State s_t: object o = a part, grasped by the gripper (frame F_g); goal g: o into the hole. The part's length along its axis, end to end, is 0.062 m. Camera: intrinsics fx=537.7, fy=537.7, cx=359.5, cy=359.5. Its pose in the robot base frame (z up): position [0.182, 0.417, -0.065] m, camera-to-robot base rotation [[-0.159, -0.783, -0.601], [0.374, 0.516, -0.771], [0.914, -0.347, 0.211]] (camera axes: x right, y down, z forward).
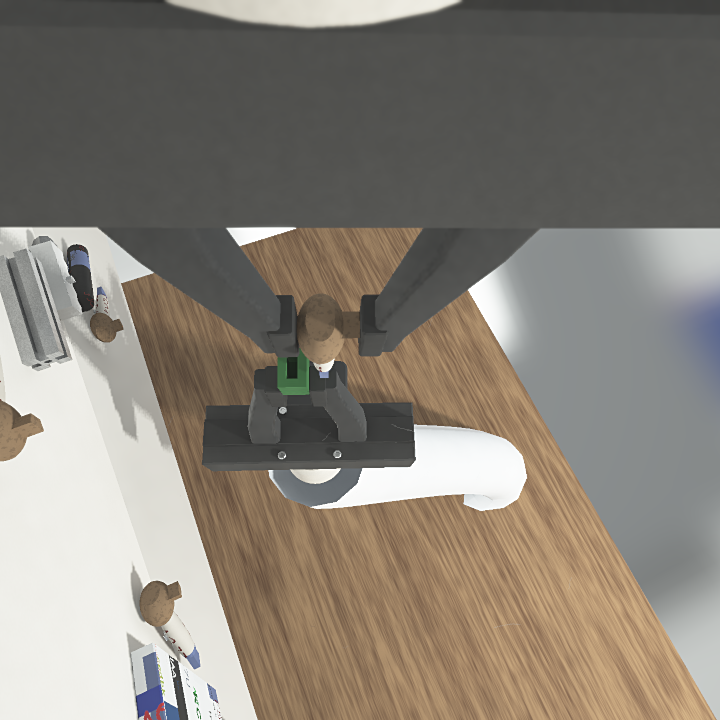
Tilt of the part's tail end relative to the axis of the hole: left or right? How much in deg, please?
right, 1°
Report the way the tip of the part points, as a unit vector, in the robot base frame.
[-0.76, -0.64, 0.08]
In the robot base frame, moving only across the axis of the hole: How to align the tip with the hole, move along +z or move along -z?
-z
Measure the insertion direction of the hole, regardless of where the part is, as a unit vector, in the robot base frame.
[-0.74, -0.66, 0.11]
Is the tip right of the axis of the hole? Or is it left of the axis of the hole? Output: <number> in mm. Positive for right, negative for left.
+13.0
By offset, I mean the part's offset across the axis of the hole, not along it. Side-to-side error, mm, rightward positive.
13.0 mm
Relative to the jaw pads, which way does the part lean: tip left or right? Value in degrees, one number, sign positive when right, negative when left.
0
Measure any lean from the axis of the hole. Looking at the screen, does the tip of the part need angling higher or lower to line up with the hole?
Higher
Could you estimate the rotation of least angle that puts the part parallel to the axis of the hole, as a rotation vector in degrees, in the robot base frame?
[-1, 1, 2]
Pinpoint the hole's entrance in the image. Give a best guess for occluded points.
[292, 367]
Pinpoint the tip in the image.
[324, 368]
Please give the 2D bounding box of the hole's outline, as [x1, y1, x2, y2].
[286, 356, 297, 378]
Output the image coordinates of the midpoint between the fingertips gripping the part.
[328, 339]
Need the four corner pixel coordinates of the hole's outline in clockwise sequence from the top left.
[286, 356], [297, 356], [297, 378], [286, 378]
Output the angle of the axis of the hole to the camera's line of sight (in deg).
12°
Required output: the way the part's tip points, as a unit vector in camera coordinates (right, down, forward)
[-0.05, 0.24, 0.97]
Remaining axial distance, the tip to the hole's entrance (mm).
Unclear when looking along the axis: about 0 to 8 mm. A side view would settle it.
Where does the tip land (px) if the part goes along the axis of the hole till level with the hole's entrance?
[324, 368]
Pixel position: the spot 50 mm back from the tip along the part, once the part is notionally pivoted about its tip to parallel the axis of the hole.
[319, 338]
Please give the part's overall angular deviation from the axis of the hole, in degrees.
2°
